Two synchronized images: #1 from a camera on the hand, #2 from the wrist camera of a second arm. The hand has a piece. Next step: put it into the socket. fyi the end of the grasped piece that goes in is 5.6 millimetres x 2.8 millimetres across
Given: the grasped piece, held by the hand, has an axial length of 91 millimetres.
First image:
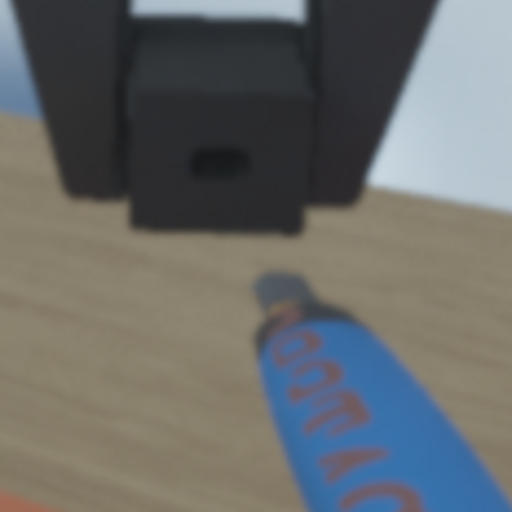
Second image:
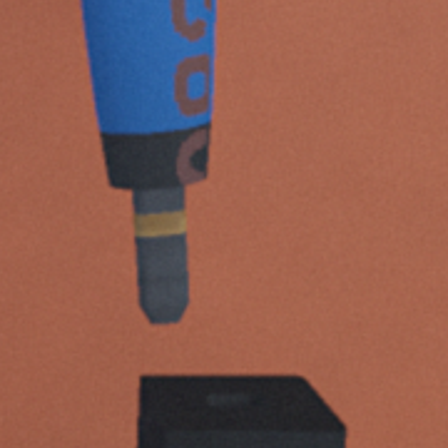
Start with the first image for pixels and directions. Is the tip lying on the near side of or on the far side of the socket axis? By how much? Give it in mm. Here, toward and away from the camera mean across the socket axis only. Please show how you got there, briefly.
The first image: tip at x=276, y=279, socket at x=220, y=164
The second image: tip at x=165, y=321, socket at x=236, y=400
Let g be the gap along the axis, d the offset away from the first image's camera, and s the offset to the right in the first image
s ≈ 3.7 mm
In the first image it looks 12.1 mm out along the axis: 0.36 g + 0.93 d - 0.03 s = 12.1
In the second image it looks 7.9 mm out along the axis: 0.93 g + 0.32 d - 0.16 s = 7.9
Solving: g = 5.3 mm, d = 11.1 mm
=> Far side, 11.1 mm
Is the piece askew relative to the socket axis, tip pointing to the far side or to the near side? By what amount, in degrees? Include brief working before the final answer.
Tip at x=276, y=279
30 mm back along its center line: x=344, y=399
If it were straight, that would be at x=303, y=428
The difference has a component of 20.7 px to the near side
At about 10.51 px/mm, that's 20.7 / 10.51 = 2.0 mm
Its rear end leans asin(2.0 / 30) = 4° that way, so its tip points to the far side
=> Far side, 4 degrees
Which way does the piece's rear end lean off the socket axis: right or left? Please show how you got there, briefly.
Tip at x=276, y=279
30 mm back along its center line: x=344, y=399
If it were straight, that would be at x=303, y=428
The difference has a component of 45.1 px right
At about 12.06 px/mm, that's 45.1 / 12.06 = 3.7 mm
Its rear end leans asin(3.7 / 30) = 7° that way, so its tip points left
=> Right
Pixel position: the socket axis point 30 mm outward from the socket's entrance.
x=236, y=290
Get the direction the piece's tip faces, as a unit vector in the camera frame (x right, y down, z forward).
[-0.07, -0.31, 0.95]
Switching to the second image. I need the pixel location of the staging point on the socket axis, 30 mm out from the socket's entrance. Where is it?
x=256, y=104
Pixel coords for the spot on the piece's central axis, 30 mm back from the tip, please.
x=150, y=47
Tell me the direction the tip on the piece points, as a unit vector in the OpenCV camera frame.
[0.10, 0.94, 0.33]
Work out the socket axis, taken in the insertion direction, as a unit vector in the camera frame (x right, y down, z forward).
[0.00, 0.97, 0.25]
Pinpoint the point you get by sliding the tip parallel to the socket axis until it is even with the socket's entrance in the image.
x=163, y=366
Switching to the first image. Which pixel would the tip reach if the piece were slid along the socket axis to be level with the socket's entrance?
x=272, y=258
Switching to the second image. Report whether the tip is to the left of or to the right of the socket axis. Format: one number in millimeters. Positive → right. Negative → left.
-7.9
